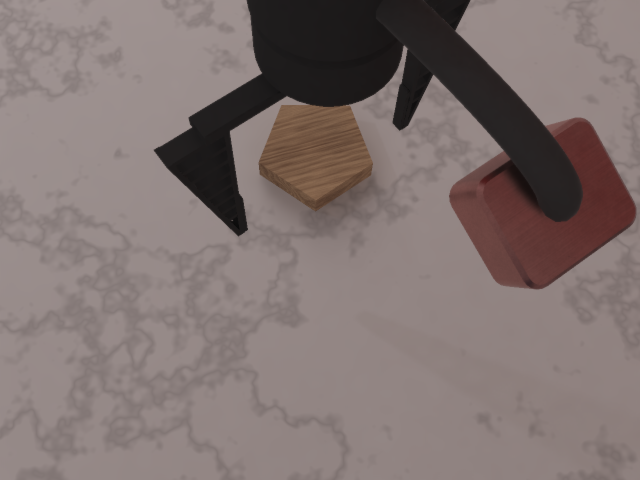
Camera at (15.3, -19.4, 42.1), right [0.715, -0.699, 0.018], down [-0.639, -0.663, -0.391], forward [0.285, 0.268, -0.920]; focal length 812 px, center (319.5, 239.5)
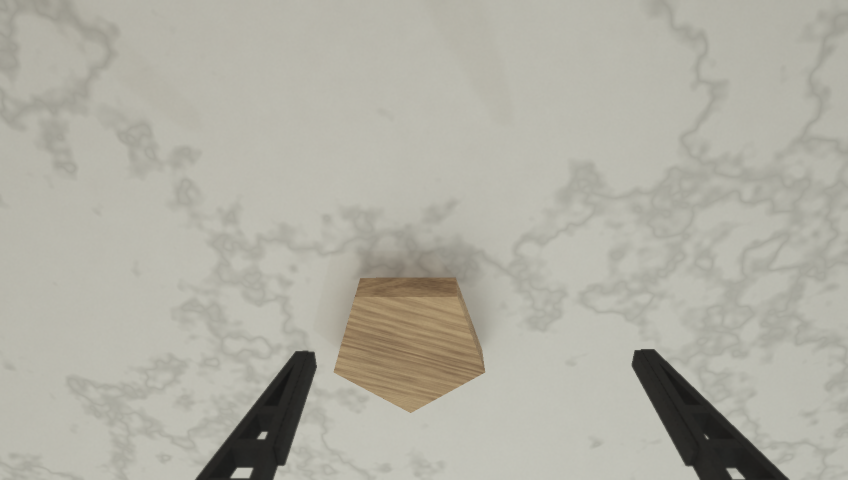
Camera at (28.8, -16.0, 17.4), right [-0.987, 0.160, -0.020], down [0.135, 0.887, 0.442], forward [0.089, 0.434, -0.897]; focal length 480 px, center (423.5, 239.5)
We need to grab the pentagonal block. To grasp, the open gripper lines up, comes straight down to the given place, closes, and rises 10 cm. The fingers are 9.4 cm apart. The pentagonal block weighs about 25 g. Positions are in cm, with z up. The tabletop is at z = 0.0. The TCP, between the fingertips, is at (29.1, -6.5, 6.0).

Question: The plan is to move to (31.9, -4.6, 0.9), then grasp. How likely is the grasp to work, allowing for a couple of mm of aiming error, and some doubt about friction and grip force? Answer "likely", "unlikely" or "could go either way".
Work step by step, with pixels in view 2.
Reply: Open fingertips: (290, 318) and (516, 317)
Their height above the table: 0.9 cm
Way in: clear.
The fingers overlap it by 0.6 cm from their tips.
Width at the pads: 5.0 cm
Once gripped, the pads press on it about 20° from head-on.
Weight: about 25 g
Center of mass: (409, 341), 1.4 cm horizontally from the middle of where it's gripped
The pads can hold that.
Answer: likely

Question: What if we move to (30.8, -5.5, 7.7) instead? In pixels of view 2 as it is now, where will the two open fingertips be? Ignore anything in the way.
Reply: (254, 431) and (590, 430)

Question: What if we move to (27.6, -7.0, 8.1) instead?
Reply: (351, 390) and (726, 389)

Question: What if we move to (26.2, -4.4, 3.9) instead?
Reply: (422, 353) and (691, 351)

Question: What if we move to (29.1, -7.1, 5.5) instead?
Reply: (315, 330) and (625, 328)

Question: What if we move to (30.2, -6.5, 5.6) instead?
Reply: (284, 353) and (588, 351)

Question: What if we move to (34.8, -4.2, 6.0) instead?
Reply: (167, 431) and (451, 431)
